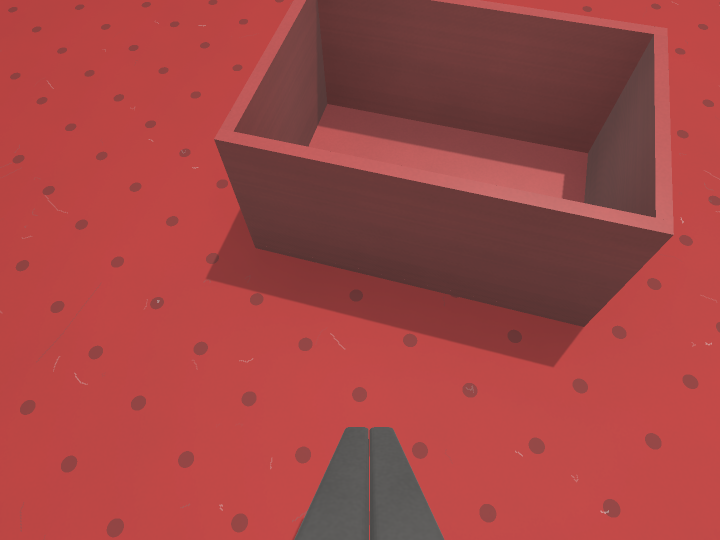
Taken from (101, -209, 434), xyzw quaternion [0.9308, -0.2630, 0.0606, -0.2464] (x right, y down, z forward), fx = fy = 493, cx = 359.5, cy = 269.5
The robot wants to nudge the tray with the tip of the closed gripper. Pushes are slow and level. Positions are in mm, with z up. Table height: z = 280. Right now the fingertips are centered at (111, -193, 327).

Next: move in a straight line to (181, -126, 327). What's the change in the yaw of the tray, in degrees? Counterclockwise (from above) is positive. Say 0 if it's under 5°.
0

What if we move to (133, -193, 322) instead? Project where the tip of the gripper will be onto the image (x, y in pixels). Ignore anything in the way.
(450, 395)
